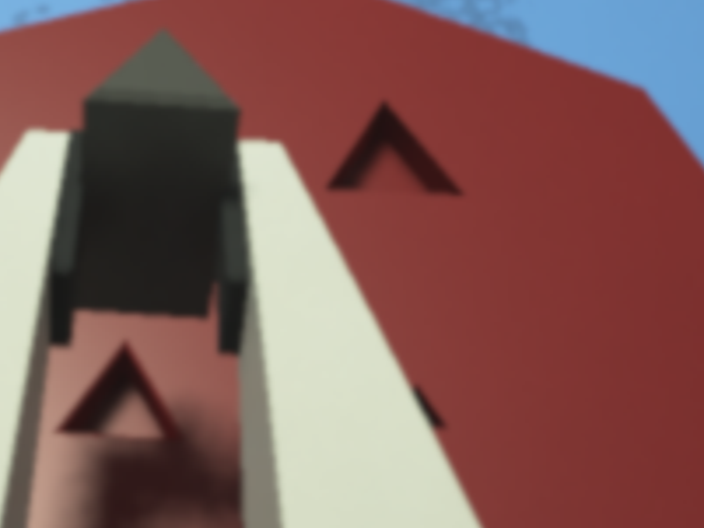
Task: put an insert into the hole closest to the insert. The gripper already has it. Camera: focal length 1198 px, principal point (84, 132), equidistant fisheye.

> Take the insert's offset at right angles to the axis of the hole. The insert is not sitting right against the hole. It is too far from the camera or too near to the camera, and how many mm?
Too far from the camera, by 1.4 mm.
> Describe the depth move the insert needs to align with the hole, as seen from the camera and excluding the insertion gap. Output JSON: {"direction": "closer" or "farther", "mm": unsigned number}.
{"direction": "closer", "mm": 1.4}
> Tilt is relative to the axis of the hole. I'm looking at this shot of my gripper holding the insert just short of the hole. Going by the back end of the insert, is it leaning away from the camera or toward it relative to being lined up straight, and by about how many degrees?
Away from the camera, 10°
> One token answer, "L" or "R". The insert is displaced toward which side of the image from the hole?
R
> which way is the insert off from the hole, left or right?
right
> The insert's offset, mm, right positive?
1.7 mm
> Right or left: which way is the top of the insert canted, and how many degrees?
Right, 2 degrees
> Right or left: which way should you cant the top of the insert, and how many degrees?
Left, 2 degrees
